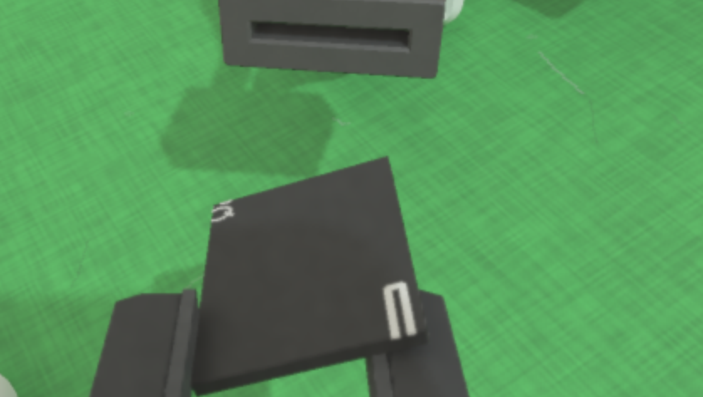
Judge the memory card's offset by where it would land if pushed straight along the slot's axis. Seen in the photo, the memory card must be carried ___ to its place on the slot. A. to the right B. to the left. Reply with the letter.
B

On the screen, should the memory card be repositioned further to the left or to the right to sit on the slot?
It should be repositioned further to the left.

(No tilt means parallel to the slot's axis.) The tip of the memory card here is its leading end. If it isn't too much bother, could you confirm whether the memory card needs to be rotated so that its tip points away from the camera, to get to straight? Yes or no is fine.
No

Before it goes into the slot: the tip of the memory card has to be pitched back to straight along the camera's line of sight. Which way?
Toward the lens

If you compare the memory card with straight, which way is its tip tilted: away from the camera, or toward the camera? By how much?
Away from the camera, 6 degrees

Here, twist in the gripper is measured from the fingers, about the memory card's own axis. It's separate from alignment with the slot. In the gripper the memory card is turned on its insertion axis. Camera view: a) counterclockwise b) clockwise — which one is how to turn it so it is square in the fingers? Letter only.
b

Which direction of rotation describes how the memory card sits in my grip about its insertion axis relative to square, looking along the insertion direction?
Counterclockwise

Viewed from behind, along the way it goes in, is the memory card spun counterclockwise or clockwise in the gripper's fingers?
counterclockwise

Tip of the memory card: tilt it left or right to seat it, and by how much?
Right by 9°

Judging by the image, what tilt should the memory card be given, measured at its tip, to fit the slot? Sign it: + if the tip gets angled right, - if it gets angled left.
9°

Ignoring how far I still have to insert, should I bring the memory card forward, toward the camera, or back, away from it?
I should bring it forward.

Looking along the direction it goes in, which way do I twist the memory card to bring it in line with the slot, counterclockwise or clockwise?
Twist it 17° clockwise.

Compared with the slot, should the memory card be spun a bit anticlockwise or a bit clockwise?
clockwise

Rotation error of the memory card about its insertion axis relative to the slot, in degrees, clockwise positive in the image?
-17
